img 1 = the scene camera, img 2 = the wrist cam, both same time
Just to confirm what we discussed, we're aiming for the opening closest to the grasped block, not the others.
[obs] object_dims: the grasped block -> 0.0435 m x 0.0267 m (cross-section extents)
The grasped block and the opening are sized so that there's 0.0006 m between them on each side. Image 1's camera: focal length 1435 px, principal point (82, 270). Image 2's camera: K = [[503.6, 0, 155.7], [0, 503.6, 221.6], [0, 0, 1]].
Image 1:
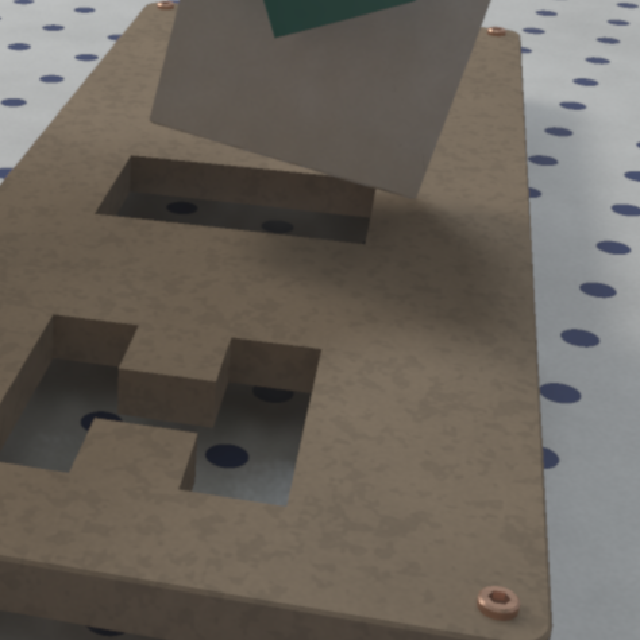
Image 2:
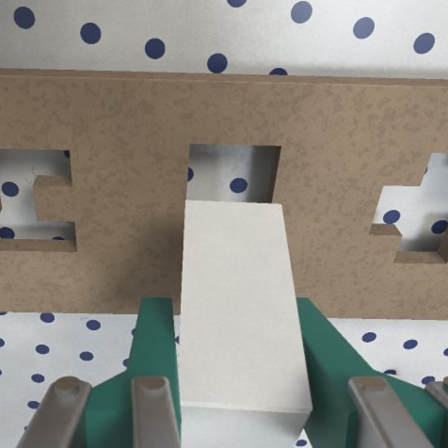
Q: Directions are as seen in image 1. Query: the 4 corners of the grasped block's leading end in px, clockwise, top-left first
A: (180, 65), (416, 133), (410, 198), (153, 123)
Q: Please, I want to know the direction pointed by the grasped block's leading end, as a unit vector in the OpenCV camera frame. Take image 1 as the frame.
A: [-0.20, 0.82, 0.53]
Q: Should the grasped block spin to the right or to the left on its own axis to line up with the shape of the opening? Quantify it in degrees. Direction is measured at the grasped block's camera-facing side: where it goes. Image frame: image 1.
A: Left, 1°
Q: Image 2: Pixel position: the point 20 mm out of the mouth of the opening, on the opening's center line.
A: (236, 243)
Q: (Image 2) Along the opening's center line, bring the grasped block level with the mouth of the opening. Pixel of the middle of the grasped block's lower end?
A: (221, 227)
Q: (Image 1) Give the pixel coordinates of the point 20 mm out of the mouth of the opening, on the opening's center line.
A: (247, 85)
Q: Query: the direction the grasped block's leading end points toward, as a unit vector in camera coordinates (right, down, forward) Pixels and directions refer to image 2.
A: [0.07, -0.71, 0.70]
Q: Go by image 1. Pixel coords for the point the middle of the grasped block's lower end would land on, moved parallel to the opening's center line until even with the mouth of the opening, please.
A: (283, 204)
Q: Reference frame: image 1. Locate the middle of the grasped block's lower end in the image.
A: (289, 128)
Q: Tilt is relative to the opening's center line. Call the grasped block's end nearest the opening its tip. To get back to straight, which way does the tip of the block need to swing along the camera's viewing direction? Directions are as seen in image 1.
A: Toward the camera
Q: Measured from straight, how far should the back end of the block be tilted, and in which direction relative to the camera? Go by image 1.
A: 5°, away from the camera
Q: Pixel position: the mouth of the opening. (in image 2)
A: (228, 207)
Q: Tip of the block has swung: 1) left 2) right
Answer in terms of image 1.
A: 1
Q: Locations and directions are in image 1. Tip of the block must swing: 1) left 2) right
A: 2
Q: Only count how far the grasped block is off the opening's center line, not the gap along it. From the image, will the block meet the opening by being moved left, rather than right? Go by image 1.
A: Yes
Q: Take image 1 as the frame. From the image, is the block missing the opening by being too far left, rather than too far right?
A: No
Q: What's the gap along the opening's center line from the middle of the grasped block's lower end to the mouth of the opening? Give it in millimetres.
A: 13.8 mm
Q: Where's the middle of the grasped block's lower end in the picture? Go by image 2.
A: (226, 251)
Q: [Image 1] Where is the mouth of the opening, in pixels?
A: (240, 196)
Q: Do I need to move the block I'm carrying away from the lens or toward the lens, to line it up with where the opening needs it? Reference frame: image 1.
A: I need to move it away from the lens.
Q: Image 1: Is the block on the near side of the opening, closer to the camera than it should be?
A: Yes
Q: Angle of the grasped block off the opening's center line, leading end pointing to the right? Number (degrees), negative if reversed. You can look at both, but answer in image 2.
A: 7
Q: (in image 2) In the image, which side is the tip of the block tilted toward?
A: Right
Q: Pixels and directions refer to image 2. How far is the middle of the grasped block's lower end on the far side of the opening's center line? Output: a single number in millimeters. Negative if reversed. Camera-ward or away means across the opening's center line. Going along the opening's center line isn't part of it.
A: 7.0
